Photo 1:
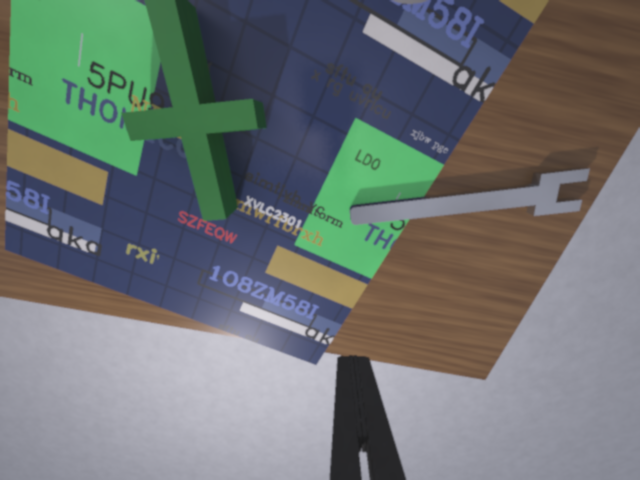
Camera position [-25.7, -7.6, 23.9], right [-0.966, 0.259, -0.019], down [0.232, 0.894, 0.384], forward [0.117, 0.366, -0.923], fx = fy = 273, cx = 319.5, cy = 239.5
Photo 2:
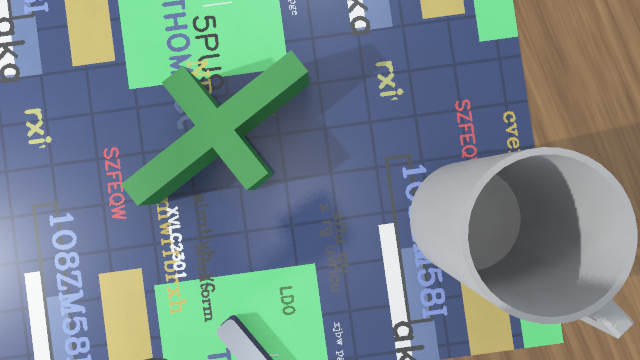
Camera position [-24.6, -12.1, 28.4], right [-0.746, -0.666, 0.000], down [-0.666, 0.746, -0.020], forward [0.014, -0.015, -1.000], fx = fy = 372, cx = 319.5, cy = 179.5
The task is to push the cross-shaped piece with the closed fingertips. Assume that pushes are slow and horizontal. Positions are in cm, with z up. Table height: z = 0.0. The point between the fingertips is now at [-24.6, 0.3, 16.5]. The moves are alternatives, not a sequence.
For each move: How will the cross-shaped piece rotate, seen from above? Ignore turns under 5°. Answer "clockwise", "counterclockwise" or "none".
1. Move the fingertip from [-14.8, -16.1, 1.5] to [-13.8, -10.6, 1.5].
counterclockwise
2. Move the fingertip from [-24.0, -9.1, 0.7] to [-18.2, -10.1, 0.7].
none
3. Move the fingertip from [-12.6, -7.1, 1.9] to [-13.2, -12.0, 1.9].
clockwise
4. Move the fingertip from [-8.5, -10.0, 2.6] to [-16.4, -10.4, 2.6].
none
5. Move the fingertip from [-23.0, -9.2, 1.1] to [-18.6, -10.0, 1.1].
none
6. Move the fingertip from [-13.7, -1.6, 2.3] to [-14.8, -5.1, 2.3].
none
